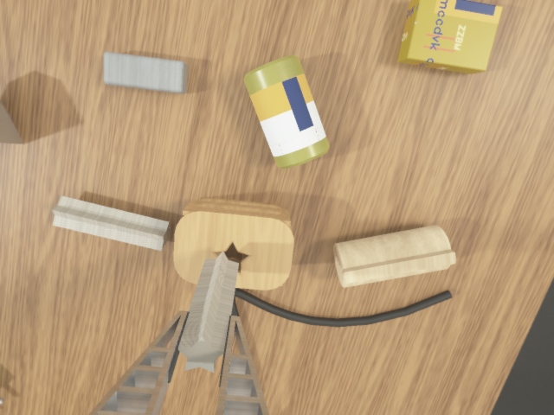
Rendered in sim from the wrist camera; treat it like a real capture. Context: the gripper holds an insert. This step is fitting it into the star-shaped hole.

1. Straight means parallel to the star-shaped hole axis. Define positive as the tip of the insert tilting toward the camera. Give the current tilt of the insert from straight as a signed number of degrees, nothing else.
8

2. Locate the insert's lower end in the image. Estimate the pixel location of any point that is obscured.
(221, 266)

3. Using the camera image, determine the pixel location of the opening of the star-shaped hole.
(231, 259)

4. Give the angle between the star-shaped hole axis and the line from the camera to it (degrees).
23 degrees

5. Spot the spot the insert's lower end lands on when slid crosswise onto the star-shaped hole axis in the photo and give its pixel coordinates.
(229, 266)

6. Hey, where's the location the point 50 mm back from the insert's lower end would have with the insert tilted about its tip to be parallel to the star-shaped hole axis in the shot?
(209, 307)
